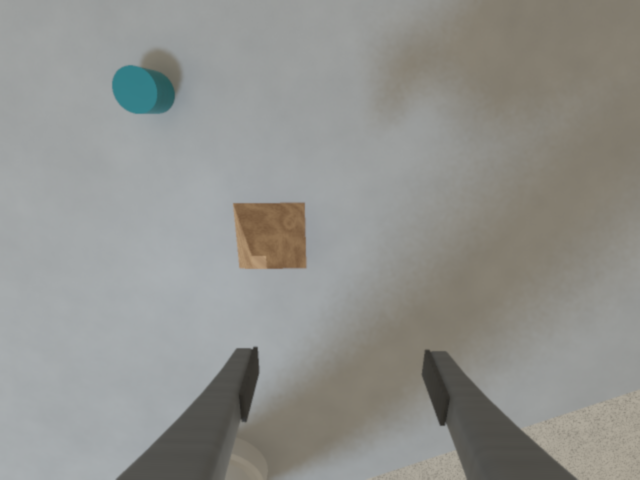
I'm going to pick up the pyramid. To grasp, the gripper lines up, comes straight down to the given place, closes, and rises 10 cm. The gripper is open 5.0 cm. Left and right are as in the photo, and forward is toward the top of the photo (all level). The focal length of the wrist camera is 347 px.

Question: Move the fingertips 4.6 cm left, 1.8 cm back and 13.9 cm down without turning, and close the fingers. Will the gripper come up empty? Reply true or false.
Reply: false

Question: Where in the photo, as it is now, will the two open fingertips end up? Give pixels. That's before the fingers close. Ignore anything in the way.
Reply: (231, 248) and (302, 248)

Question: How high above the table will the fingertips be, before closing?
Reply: 2.1 cm

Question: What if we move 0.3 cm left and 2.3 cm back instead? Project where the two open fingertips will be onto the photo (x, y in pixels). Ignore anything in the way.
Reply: (254, 416) and (406, 419)
